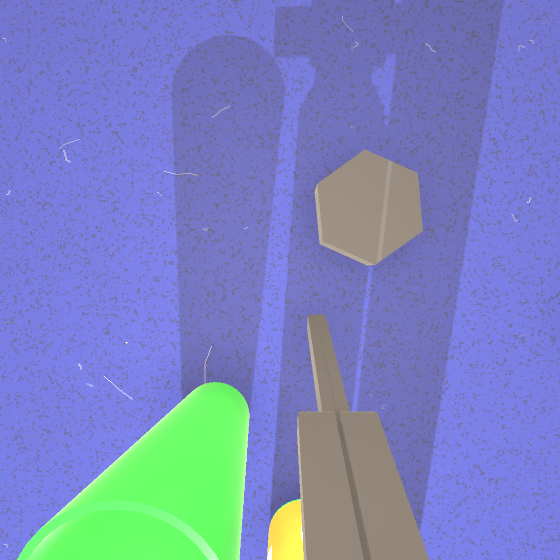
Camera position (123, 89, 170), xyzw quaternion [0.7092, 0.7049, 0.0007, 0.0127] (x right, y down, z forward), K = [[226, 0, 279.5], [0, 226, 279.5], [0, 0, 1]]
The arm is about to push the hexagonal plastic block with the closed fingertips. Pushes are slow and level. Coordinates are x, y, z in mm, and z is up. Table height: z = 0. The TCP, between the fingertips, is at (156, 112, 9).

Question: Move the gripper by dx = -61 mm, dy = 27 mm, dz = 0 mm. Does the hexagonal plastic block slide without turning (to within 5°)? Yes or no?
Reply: Yes
